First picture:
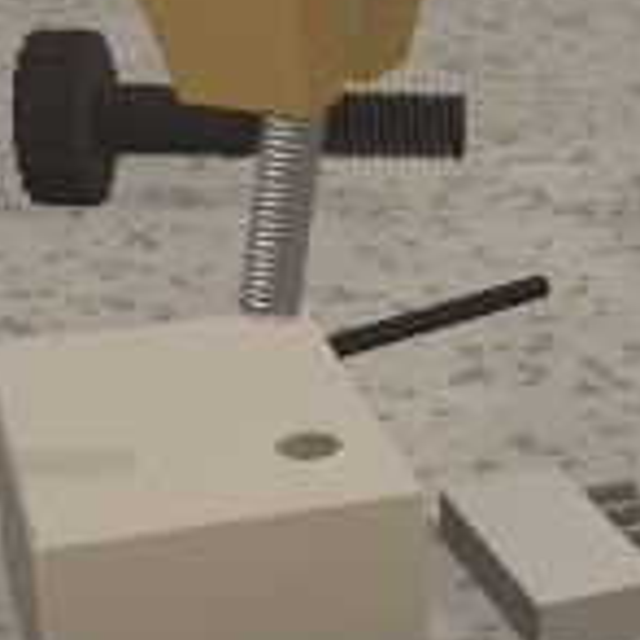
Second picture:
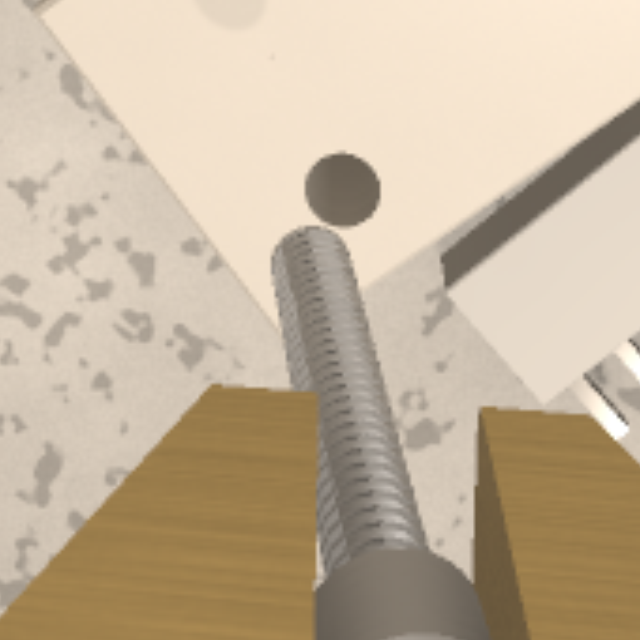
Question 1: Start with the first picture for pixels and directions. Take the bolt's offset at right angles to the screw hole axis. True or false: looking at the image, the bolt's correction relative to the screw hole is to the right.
True
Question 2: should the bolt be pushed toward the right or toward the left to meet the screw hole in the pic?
toward the right
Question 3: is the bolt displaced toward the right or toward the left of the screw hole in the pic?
toward the left
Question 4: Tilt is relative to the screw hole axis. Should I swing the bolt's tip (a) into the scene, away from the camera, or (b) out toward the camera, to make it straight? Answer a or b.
a
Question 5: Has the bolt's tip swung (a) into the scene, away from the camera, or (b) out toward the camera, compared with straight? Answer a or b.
b
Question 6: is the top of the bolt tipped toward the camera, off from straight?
no
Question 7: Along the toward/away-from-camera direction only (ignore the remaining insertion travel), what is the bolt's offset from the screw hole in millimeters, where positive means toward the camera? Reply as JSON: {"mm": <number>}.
{"mm": 1.6}
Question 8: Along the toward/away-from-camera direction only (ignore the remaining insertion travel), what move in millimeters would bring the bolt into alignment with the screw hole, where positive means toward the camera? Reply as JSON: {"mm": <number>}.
{"mm": -1.6}
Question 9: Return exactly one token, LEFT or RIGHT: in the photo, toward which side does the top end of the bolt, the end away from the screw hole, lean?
RIGHT
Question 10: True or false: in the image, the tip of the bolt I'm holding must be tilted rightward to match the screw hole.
True
